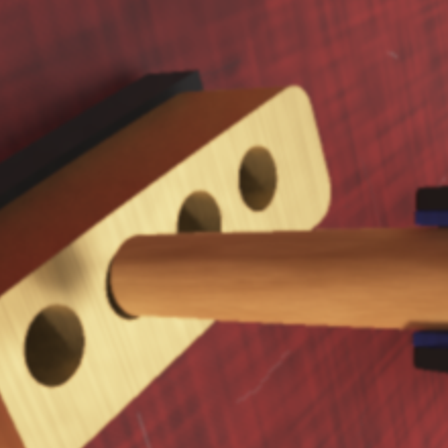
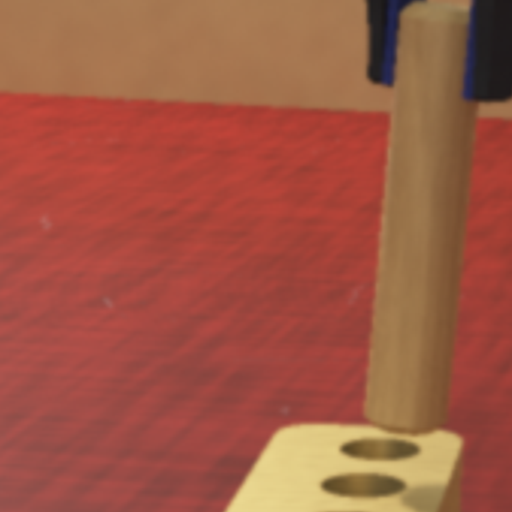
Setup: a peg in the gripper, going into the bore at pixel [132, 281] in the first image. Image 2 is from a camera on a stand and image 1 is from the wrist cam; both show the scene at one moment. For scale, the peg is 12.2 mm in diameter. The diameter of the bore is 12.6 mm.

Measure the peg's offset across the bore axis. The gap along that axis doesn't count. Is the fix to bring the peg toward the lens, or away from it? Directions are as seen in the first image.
Away from the lens, 7.8 mm.
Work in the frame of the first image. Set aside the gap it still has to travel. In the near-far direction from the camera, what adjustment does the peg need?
Move it farther from the camera.
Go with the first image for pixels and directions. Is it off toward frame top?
Yes
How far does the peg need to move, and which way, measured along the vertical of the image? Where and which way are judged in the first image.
1.0 mm toward the bottom
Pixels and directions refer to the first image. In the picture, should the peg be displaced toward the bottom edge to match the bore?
Yes
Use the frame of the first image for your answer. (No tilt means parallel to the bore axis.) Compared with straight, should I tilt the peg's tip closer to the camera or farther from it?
Closer to the camera.
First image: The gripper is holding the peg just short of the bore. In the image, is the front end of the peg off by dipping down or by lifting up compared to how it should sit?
down
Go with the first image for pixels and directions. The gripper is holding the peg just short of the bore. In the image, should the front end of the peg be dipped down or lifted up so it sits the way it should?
up
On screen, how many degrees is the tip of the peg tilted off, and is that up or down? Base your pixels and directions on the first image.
3°, down
